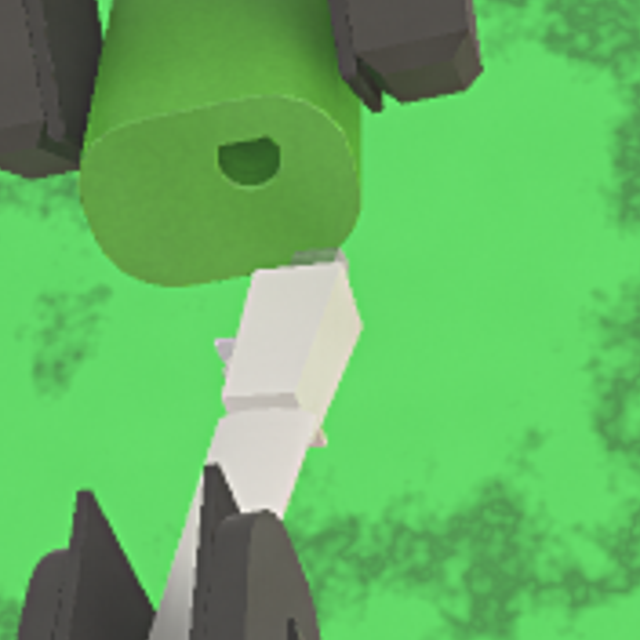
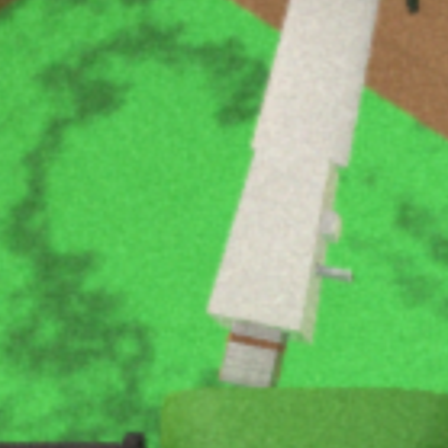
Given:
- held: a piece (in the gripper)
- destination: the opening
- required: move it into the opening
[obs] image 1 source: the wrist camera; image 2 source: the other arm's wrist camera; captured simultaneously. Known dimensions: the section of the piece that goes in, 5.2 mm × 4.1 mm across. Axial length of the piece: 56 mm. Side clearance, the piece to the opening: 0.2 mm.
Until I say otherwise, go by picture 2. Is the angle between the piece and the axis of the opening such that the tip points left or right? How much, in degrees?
left, 10.8 degrees
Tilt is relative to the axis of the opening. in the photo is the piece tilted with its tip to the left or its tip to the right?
left
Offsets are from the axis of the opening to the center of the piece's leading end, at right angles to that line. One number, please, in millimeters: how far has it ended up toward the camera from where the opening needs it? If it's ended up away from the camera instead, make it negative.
-10.7 mm
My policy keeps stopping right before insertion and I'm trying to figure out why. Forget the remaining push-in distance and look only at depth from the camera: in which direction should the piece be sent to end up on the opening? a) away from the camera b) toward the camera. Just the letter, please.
b
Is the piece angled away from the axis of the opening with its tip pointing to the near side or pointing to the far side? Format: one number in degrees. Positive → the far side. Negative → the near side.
+3.3
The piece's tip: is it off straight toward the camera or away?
Away, by 3.3°.
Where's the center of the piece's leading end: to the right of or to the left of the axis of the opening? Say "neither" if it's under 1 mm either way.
left
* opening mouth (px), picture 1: (248, 160)
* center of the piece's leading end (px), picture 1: (321, 261)
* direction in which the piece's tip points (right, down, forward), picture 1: [0.22, -0.76, 0.61]
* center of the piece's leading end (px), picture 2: (247, 386)
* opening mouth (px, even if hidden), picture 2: (271, 398)
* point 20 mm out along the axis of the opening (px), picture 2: (277, 165)
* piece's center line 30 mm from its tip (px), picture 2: (318, 71)
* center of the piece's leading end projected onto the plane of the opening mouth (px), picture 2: (246, 416)
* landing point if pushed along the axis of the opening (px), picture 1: (321, 244)
